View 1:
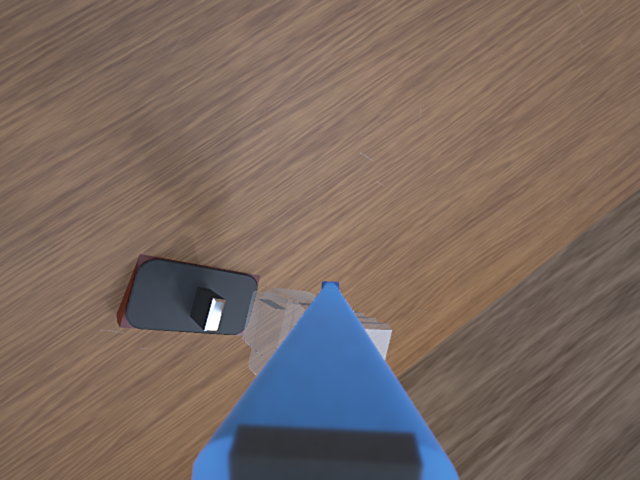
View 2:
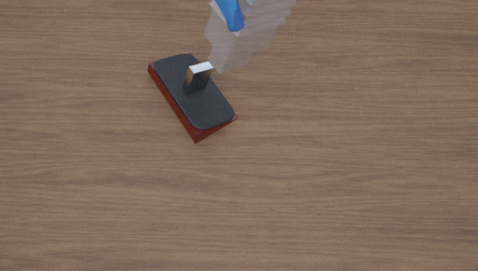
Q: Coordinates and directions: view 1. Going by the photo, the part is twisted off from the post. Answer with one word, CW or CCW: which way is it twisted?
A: CCW
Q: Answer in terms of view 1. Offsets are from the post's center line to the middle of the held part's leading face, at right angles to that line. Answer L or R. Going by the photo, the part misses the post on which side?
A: R
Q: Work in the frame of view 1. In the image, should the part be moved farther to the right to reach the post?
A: No
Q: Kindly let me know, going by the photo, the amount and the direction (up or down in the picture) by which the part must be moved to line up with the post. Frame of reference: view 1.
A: Down, 2 mm
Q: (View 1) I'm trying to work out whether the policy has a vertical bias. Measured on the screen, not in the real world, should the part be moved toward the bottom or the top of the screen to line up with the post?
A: Bottom
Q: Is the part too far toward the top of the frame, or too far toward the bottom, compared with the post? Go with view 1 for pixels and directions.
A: Too far toward the top
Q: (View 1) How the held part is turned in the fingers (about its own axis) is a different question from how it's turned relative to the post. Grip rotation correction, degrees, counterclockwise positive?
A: +18°
